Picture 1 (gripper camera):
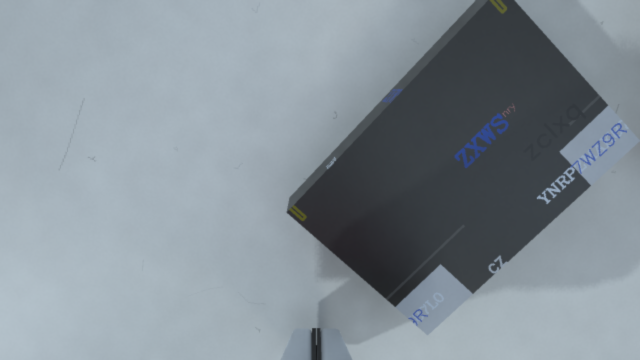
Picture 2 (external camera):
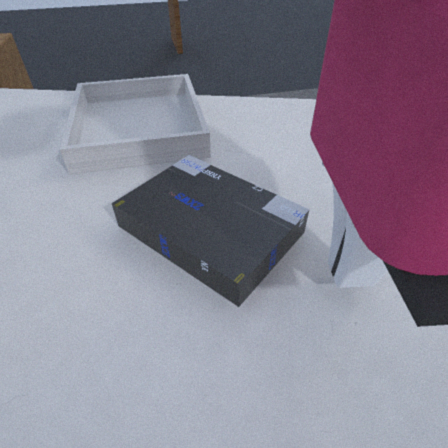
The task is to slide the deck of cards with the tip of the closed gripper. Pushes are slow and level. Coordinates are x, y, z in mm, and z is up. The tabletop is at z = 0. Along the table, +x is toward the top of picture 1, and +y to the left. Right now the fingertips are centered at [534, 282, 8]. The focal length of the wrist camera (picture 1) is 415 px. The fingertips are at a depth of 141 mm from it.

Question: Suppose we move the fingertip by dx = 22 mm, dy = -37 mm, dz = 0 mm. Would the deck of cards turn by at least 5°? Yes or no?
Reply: Yes

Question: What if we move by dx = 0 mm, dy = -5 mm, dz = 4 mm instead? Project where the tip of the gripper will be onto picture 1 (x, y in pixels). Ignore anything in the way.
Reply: [332, 358]
